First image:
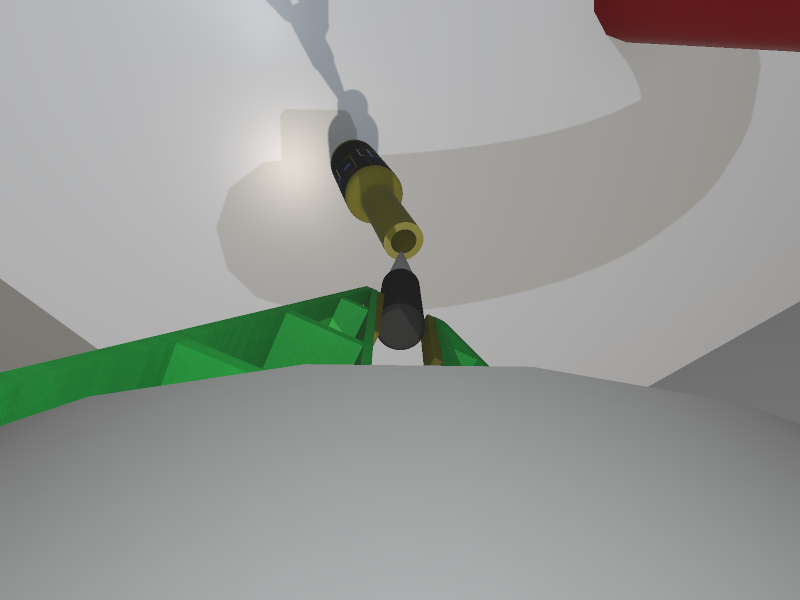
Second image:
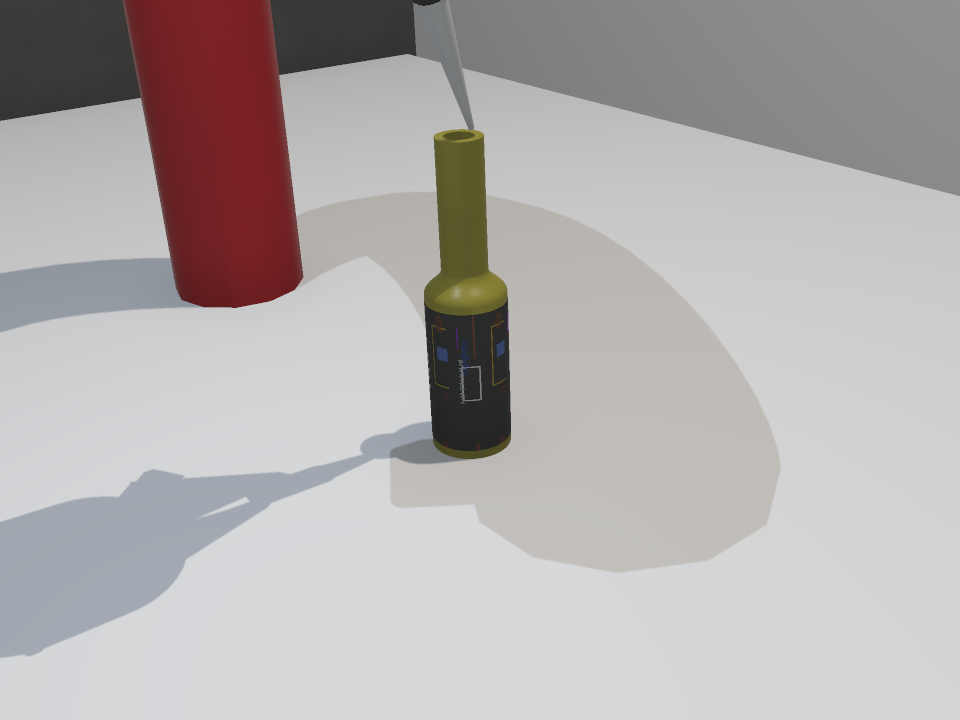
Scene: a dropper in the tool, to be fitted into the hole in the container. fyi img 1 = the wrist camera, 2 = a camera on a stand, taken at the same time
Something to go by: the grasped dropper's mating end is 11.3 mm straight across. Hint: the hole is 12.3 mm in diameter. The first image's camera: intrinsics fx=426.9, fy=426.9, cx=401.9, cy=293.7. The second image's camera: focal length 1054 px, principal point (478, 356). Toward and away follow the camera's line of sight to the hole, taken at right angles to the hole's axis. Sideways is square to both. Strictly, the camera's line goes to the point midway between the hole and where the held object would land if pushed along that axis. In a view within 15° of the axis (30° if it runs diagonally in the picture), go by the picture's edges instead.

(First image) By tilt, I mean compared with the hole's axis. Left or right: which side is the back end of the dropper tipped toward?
Left
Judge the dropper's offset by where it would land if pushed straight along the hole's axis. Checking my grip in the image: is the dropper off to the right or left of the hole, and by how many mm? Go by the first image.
Left, 4.1 mm
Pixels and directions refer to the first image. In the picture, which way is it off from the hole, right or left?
left
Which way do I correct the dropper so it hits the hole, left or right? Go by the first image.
right
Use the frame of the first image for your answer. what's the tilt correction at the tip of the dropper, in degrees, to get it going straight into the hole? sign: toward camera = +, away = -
+21°
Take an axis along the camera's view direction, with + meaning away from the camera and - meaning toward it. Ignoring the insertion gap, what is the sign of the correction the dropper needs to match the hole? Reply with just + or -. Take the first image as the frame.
-
